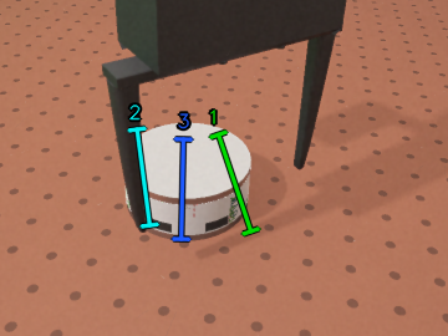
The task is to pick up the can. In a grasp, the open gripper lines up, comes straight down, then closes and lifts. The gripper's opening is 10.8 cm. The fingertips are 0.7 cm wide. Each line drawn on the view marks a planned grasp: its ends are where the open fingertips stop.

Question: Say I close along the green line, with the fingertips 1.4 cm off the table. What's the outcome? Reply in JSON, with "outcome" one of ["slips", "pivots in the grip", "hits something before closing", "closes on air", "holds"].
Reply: {"outcome": "slips"}
